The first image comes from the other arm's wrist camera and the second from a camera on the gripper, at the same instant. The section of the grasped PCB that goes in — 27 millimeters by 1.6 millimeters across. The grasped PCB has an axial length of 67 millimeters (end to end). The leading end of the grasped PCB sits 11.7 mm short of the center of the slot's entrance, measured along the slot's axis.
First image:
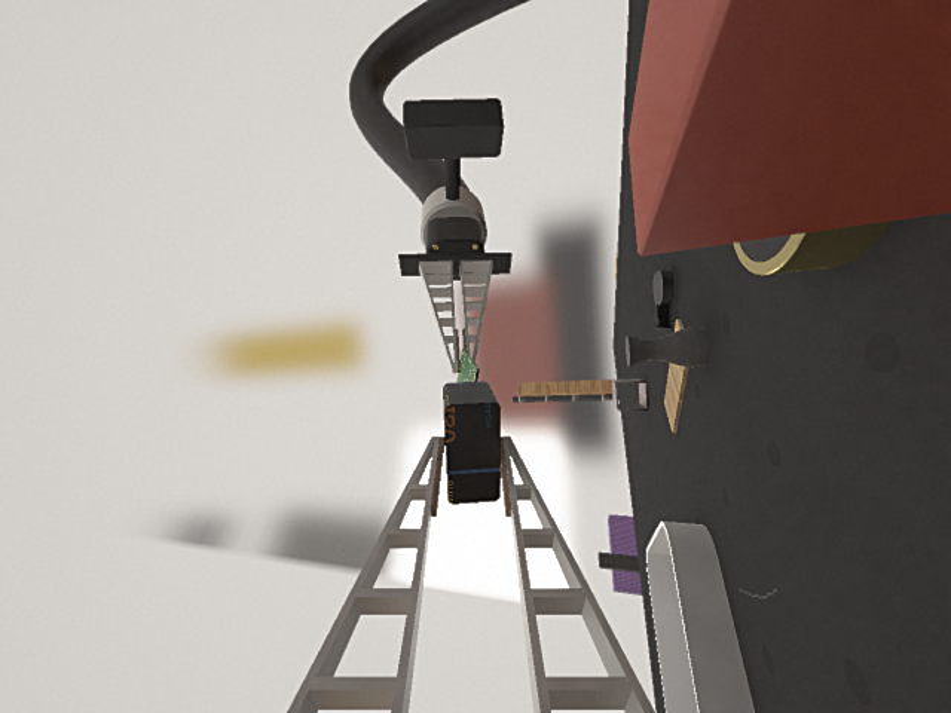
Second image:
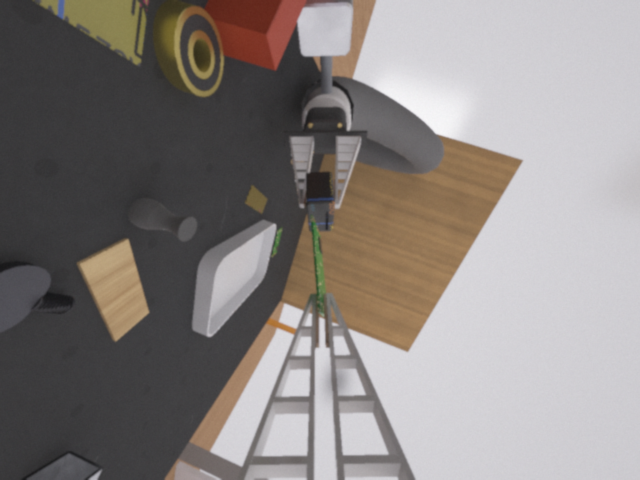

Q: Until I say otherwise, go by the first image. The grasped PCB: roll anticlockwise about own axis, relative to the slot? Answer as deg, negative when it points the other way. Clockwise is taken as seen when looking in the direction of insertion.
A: 11
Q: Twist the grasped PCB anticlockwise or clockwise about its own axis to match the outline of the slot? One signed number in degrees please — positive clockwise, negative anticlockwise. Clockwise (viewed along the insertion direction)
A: 11
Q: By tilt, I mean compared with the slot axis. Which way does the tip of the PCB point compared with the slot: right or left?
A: Right
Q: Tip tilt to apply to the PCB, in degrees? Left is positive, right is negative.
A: +2°
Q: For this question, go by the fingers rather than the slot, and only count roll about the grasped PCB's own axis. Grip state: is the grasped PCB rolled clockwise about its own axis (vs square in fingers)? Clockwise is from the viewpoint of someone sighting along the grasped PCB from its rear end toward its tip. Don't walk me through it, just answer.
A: no
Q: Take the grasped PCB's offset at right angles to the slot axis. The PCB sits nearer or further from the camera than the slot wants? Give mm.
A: Nearer, 12.2 mm.
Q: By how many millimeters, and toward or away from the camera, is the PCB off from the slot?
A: 12.2 mm toward the camera.
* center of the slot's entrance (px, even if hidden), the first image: (456, 431)
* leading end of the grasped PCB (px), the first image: (473, 395)
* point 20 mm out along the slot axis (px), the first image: (454, 416)
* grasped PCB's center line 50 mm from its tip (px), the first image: (463, 371)
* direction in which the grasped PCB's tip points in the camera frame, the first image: [0.13, 0.21, -0.97]
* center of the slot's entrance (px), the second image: (326, 221)
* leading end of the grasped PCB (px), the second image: (315, 224)
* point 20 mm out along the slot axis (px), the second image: (328, 242)
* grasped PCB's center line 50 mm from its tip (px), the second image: (321, 288)
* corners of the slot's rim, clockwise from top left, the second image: (325, 211), (328, 211), (327, 229), (325, 230)
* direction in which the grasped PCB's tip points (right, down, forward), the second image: [-0.08, -0.88, 0.47]
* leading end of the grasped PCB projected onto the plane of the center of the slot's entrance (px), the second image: (314, 211)
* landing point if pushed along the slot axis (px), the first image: (476, 402)
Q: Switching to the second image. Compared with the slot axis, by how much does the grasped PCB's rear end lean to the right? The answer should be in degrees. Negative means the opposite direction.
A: 2
